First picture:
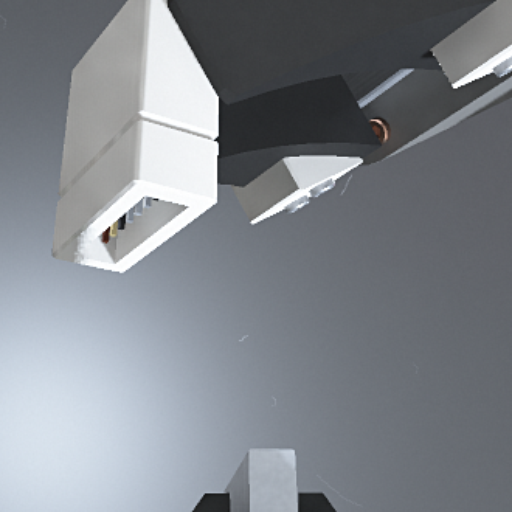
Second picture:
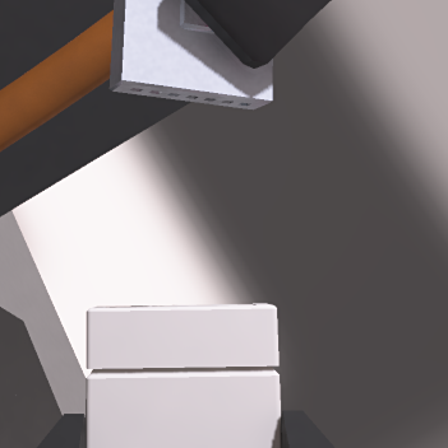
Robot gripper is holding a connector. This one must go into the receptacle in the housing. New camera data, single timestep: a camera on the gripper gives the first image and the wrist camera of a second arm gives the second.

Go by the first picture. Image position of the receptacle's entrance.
(128, 232)
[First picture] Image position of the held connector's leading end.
(256, 469)
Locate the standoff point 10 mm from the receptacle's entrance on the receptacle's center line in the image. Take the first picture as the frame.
(123, 311)
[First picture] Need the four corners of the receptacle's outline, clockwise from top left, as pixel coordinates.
(74, 256), (145, 195), (189, 206), (114, 264)
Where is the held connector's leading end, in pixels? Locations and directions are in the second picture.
(192, 97)
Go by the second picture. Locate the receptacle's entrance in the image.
(181, 305)
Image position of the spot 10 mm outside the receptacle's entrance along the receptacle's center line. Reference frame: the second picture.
(180, 235)
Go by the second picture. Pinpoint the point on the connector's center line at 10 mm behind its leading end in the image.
(194, 22)
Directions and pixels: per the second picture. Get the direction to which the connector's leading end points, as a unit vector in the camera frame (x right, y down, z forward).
[-0.03, 0.98, -0.19]
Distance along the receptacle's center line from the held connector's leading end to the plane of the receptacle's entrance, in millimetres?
26.5 mm
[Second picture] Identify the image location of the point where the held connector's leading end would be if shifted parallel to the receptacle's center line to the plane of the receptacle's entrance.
(196, 309)
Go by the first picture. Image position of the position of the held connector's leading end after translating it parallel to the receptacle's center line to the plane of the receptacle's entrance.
(256, 255)
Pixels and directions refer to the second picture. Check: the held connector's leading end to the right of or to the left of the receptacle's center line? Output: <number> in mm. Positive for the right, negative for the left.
+1.9
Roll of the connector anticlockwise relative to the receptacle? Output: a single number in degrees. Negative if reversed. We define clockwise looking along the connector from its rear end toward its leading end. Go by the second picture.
+23
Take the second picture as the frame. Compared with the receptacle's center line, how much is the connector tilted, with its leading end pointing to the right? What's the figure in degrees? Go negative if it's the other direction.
-3
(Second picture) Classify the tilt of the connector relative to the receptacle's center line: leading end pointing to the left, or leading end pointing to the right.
left
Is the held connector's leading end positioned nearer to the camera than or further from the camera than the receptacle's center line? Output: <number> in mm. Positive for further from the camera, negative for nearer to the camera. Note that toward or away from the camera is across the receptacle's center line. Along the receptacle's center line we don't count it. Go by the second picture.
-17.2
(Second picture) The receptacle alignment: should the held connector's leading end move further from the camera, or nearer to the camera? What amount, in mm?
17.2 mm further
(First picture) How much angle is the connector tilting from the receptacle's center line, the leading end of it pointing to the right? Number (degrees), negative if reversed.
-1
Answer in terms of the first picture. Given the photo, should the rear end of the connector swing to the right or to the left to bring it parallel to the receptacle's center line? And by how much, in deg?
1° left
